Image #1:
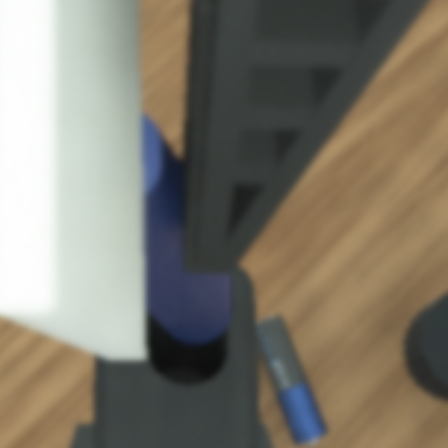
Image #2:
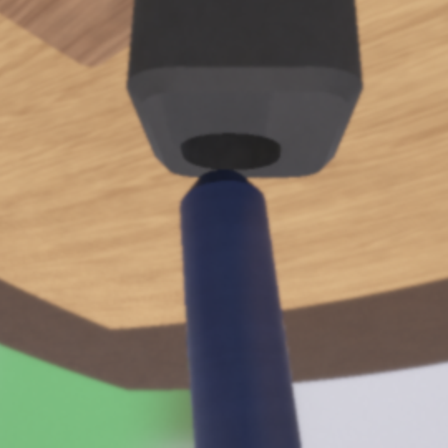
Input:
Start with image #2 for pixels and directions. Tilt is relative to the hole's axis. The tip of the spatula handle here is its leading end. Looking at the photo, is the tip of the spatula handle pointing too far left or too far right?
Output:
It's pointing too far left.
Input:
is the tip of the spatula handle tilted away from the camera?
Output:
yes
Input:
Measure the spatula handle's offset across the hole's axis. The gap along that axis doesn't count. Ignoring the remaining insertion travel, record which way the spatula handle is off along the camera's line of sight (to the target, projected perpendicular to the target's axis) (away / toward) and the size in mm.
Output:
Away, 5 mm
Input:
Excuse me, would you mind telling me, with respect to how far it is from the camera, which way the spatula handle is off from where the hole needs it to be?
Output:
Too far from the camera
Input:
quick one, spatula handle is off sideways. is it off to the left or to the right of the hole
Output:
to the left
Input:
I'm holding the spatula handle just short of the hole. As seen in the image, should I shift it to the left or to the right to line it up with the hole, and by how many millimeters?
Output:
To the right, 1 mm
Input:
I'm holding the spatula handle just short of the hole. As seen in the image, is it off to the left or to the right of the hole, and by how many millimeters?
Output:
To the left, 1 mm
